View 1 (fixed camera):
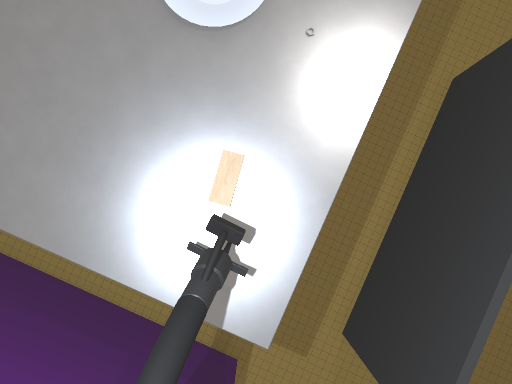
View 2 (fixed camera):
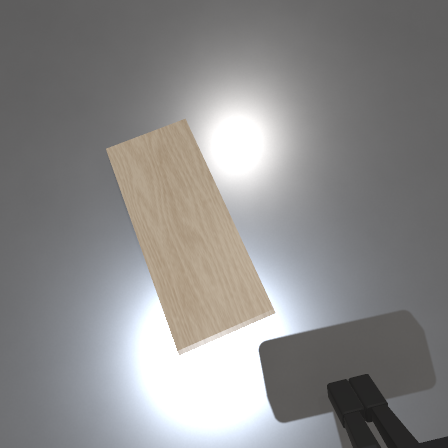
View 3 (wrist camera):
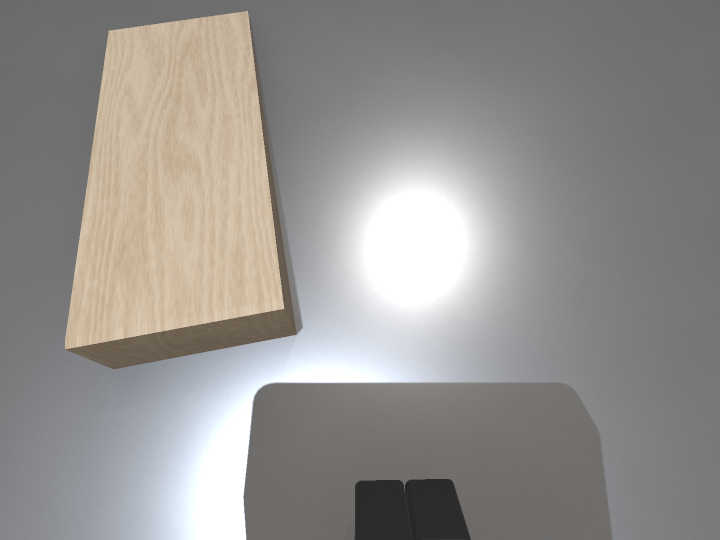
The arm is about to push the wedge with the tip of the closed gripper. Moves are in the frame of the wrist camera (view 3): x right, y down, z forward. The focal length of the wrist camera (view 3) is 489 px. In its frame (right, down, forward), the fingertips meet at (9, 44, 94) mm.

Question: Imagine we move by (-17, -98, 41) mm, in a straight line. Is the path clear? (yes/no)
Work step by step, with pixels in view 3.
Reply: Path of the gripper's tip: (404, 498) to (330, 73)
Height above the table: 14 mm to 14 mm
Nothing is in the way.
Answer: yes

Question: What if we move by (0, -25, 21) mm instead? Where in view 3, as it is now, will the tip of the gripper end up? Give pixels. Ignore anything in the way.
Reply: (396, 352)

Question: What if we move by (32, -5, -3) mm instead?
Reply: (577, 479)

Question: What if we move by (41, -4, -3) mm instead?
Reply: (627, 483)
